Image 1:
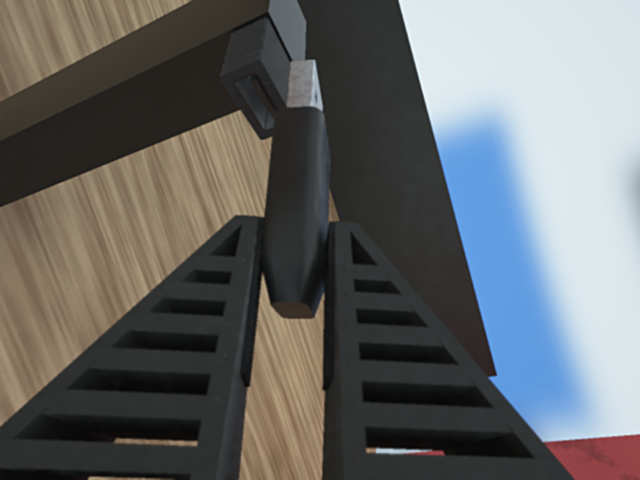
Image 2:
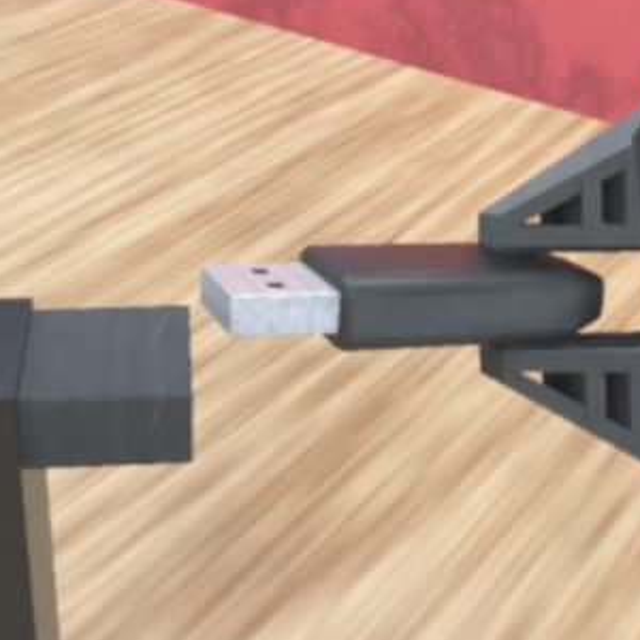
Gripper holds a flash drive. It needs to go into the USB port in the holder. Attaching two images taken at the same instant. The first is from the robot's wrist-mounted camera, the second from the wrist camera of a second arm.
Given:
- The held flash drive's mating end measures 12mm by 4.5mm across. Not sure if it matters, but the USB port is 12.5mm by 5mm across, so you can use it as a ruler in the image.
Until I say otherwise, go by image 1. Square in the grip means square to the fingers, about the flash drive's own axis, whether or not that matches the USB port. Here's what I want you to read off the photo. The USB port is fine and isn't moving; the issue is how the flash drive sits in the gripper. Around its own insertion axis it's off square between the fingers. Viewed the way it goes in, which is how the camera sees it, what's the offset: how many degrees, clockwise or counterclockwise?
12 degrees counterclockwise
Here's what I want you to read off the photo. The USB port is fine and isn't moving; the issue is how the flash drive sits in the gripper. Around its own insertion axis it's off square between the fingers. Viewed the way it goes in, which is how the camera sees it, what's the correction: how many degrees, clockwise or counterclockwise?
12 degrees clockwise
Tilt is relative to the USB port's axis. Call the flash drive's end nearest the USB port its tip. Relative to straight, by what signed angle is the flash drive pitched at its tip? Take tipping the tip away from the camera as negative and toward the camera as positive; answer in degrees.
+14°
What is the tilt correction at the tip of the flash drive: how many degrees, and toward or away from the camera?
14° away from the camera
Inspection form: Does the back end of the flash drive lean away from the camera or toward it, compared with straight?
The back end leans 14° away from the camera.
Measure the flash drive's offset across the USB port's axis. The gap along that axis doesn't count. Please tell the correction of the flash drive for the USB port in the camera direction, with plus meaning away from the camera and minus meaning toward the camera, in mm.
+7.1 mm
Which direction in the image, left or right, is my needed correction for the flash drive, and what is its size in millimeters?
Left, 9.0 mm
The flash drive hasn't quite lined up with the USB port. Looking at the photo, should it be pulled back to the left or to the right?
It should be pulled back to the left.
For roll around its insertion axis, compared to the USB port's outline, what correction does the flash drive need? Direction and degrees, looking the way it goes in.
Counterclockwise 16°
